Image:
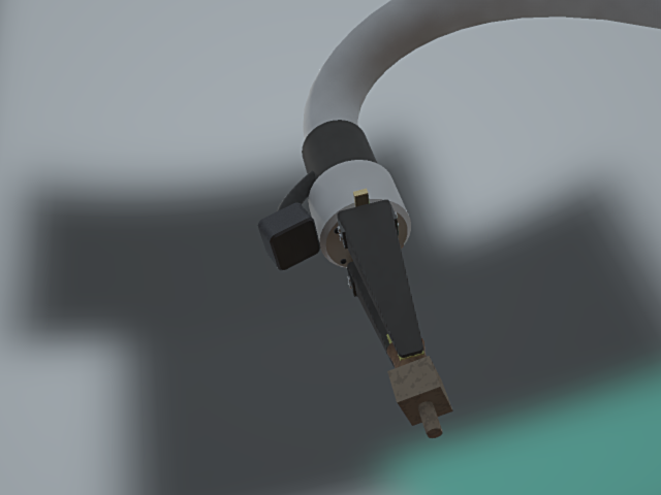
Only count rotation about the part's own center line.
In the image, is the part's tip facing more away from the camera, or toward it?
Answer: toward

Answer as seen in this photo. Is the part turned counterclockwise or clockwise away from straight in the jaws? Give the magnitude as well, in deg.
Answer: 13 degrees counterclockwise
